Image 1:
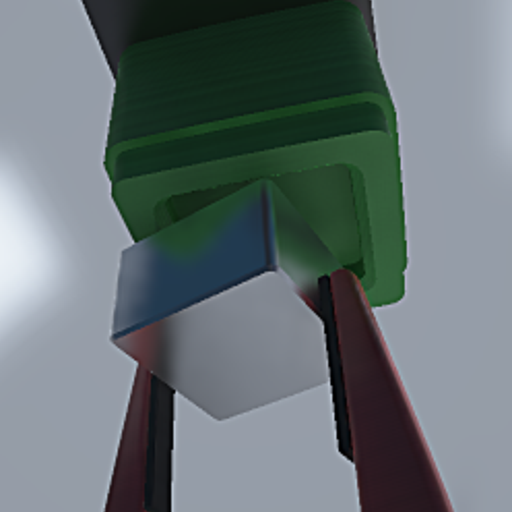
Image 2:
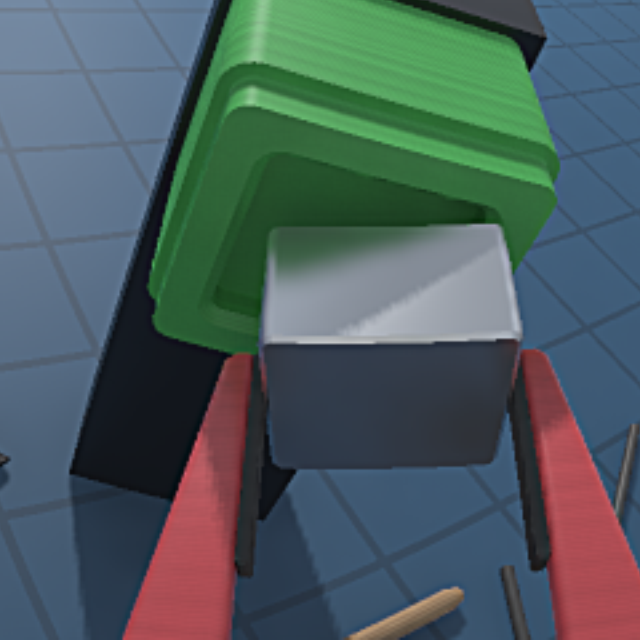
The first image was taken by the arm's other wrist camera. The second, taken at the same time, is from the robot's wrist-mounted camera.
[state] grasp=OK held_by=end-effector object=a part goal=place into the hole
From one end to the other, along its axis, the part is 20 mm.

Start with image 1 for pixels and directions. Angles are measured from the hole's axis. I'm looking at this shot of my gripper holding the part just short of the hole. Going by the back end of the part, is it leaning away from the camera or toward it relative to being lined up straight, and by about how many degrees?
Toward the camera, 3°
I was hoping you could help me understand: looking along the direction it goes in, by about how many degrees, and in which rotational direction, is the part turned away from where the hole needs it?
20° counterclockwise
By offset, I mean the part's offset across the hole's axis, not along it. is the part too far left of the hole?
yes
